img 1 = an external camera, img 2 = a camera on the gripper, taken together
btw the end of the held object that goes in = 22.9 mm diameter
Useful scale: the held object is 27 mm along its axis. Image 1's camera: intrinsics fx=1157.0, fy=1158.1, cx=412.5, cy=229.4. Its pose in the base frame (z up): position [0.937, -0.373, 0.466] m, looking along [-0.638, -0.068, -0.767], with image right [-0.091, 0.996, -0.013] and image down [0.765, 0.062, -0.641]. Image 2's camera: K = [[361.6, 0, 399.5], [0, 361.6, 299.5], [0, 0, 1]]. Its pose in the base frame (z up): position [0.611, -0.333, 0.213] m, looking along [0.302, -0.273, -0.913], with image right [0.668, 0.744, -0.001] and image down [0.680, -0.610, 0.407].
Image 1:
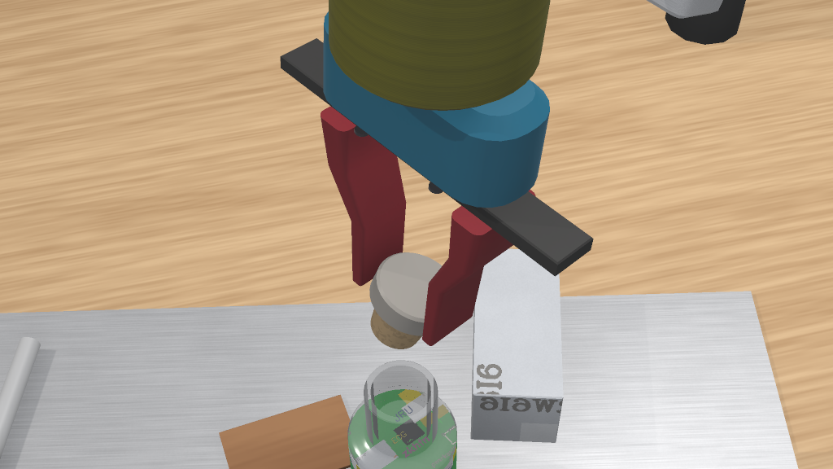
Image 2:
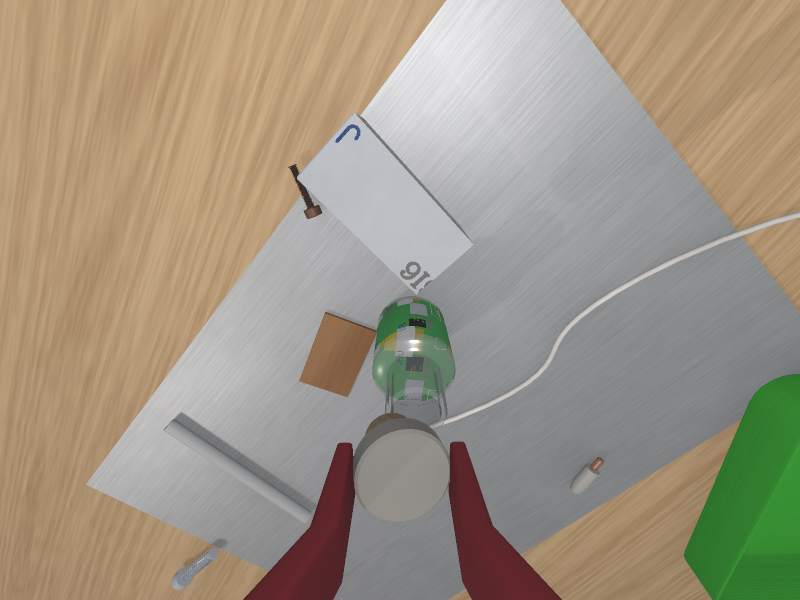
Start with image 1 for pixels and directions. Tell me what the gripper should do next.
Tilt the held object's tail end 20 degrees to the left, pivoting on its leading end. Move the held object 1 mm to the right and 14 mm toward the viewer. Then push it straight in.
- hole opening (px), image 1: [400, 390]
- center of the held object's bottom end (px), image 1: [395, 327]
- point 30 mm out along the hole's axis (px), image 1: [399, 347]
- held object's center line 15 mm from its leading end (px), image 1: [408, 304]
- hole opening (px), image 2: [416, 413]
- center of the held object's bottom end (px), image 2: [389, 436]
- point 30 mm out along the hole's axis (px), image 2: [419, 467]
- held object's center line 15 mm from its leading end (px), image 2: [397, 458]
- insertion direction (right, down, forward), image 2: [0.00, -0.41, 0.91]
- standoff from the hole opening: 23 mm
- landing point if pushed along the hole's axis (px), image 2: [391, 398]
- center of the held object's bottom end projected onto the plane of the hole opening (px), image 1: [396, 360]
